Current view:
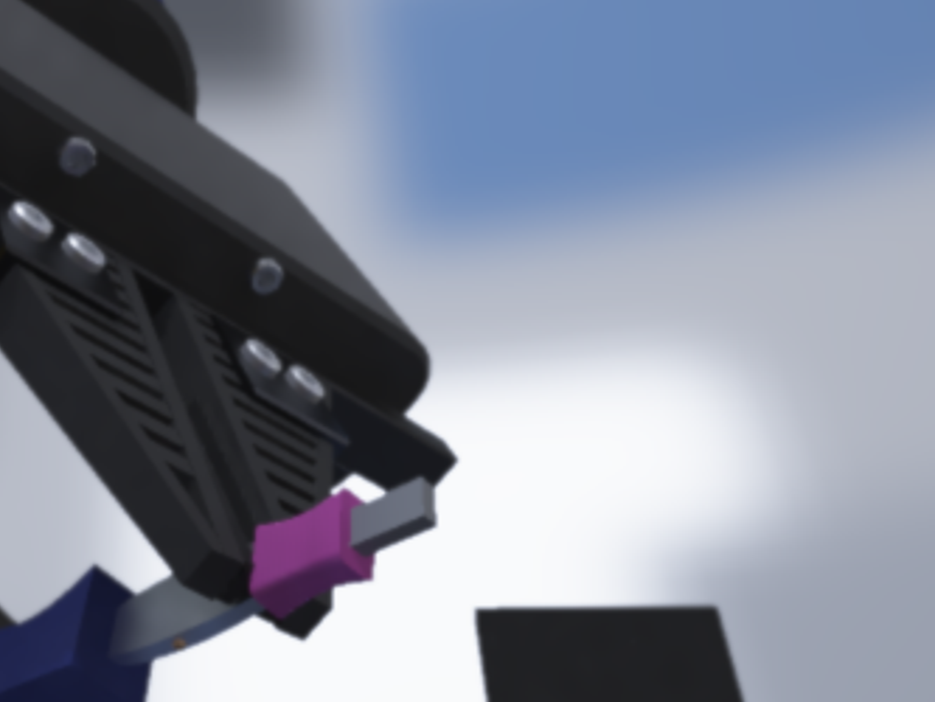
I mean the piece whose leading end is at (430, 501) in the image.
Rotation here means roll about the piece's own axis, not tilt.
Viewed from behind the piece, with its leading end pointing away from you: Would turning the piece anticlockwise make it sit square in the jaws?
No
